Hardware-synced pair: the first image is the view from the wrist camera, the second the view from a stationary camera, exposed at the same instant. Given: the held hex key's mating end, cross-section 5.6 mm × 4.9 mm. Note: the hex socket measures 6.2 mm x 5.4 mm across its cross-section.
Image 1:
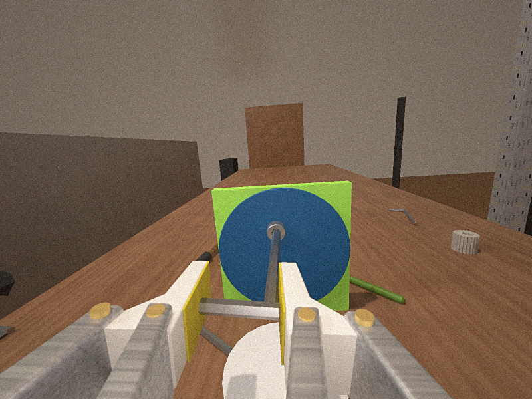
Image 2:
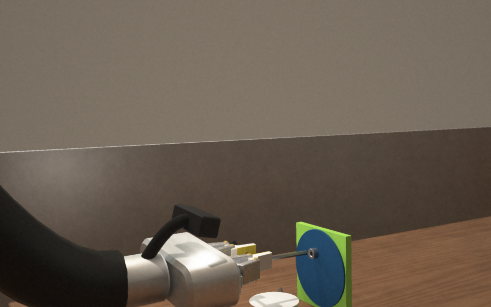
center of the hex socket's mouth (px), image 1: [276, 233]
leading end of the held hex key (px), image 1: [276, 233]
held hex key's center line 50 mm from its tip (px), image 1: [273, 275]
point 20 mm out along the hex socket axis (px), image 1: [276, 246]
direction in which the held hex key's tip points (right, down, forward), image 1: [0.09, -0.22, 0.97]
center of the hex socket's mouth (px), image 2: [310, 253]
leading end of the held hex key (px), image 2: [306, 252]
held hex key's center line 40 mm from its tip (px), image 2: [279, 256]
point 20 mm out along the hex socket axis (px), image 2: [297, 256]
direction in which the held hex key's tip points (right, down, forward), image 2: [0.88, -0.05, 0.47]
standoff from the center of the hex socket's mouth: 6.8 mm
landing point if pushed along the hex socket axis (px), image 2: [311, 251]
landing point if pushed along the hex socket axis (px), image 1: [276, 229]

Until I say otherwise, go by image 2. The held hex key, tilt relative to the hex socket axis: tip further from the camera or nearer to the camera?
nearer

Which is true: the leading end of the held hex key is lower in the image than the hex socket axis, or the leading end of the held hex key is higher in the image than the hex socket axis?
higher

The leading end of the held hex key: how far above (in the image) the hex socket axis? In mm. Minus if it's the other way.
+2.7

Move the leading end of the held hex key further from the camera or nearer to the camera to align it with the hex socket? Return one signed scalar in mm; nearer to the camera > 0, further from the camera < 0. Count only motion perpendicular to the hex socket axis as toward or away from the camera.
-1.4

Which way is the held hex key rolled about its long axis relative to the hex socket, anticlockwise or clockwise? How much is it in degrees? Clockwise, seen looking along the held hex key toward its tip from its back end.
Can't tell exactly from this view: somewhere between 28° clockwise and 3° anticlockwise. A closer look or another angle would help.

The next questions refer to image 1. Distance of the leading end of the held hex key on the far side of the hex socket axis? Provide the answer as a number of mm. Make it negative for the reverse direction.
-3.0

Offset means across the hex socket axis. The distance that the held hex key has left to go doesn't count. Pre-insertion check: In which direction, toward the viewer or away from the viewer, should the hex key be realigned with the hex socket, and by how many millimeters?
Away from the viewer, 3.0 mm
